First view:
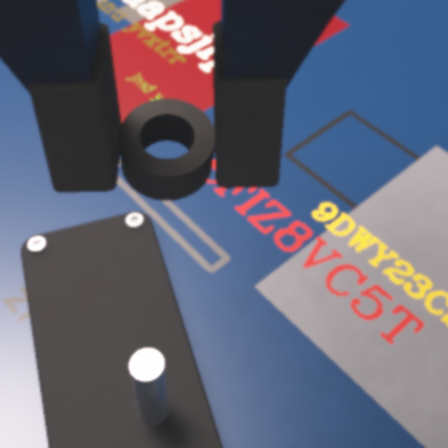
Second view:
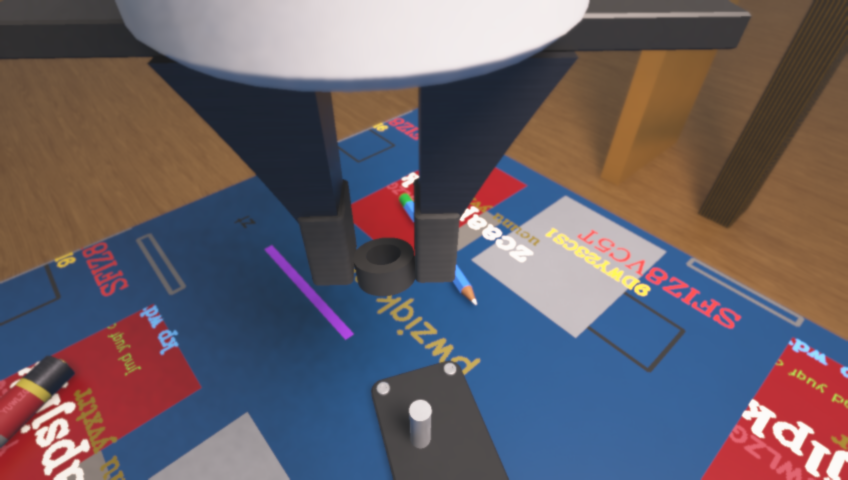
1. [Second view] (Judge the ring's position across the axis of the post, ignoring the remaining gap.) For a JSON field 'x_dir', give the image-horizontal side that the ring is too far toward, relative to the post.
left

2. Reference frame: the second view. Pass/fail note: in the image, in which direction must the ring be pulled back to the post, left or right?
Right

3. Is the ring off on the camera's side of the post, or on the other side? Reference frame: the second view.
the other side

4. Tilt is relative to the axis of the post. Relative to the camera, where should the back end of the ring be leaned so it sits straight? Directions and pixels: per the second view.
Toward the camera

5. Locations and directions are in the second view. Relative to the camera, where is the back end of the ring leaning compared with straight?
Away from the camera

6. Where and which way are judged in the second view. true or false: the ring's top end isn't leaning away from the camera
false
